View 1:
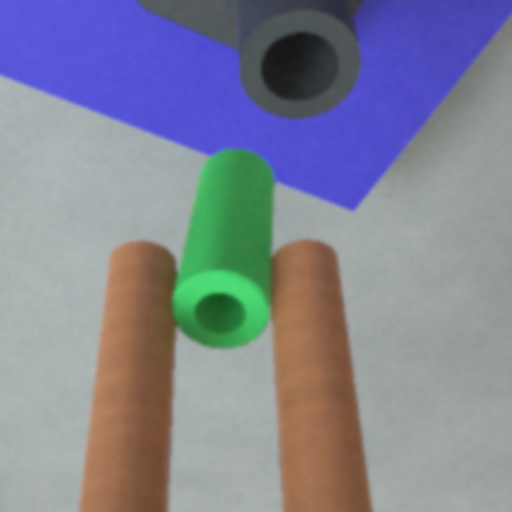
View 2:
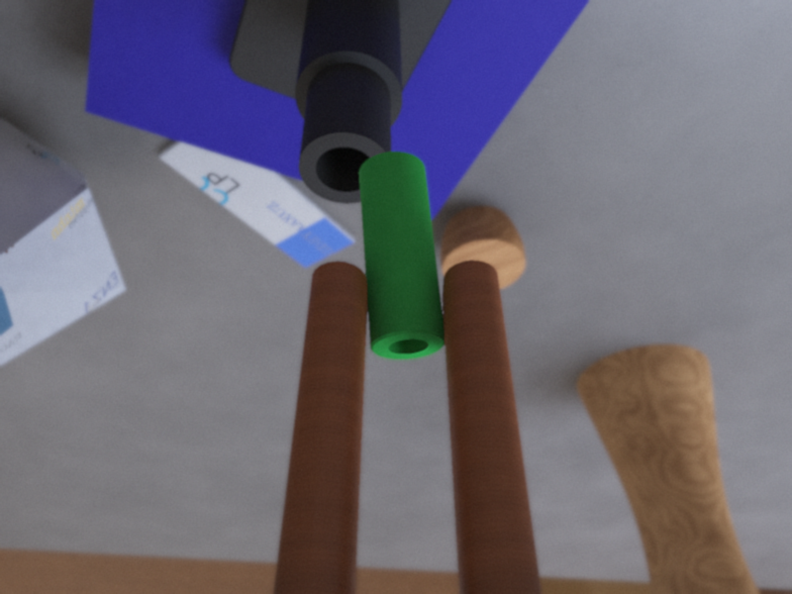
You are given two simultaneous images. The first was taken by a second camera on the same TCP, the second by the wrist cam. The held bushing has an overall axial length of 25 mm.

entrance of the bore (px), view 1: [299, 67]
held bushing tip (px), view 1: [236, 183]
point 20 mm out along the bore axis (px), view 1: [311, 176]
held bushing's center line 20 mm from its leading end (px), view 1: [224, 283]
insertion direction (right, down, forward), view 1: [0.02, -0.72, 0.69]
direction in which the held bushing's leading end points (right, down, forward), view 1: [0.08, -0.57, 0.82]
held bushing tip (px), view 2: [392, 172]
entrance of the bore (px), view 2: [345, 170]
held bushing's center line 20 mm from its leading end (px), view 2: [404, 310]
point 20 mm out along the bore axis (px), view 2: [340, 271]
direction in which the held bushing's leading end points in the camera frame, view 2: [-0.08, -0.89, 0.44]
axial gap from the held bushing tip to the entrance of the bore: 10.5 mm
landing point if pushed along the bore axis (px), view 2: [391, 122]
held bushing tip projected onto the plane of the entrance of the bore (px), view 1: [236, 129]

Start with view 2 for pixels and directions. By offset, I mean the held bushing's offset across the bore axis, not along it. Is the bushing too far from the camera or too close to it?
Too close to the camera, by 9.1 mm.

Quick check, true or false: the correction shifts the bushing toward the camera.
False

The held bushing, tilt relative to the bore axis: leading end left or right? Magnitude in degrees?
left, 4 degrees

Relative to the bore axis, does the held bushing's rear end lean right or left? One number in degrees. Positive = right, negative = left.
4

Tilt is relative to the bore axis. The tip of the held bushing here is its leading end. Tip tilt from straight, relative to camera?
11° toward the camera.

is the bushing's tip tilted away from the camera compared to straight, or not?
no

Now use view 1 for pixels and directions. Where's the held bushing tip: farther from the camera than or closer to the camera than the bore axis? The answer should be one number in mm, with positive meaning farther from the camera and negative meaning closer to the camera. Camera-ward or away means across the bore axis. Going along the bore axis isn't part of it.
8.1

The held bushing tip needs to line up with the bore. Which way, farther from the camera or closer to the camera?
closer

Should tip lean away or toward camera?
toward

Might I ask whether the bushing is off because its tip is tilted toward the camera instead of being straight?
No
